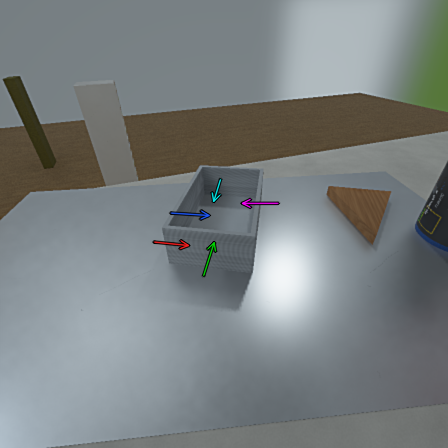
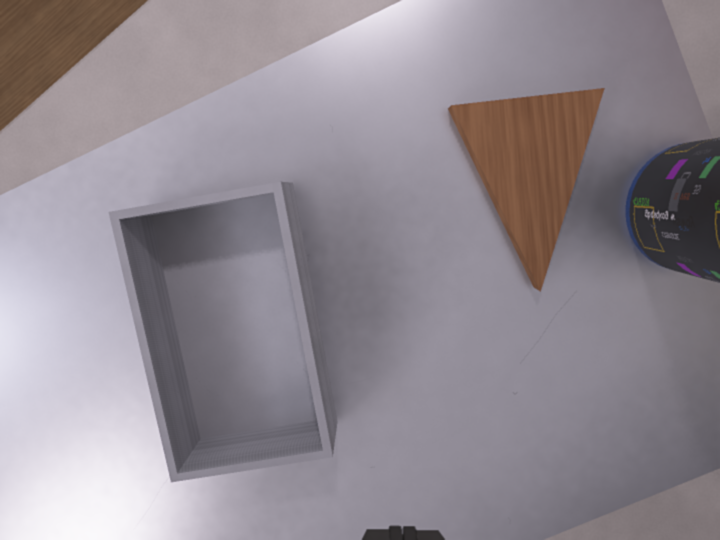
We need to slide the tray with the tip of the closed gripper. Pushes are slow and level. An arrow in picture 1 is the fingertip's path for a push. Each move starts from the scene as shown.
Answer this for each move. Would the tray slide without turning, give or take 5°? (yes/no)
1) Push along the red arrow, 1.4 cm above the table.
no
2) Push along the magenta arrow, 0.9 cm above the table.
no
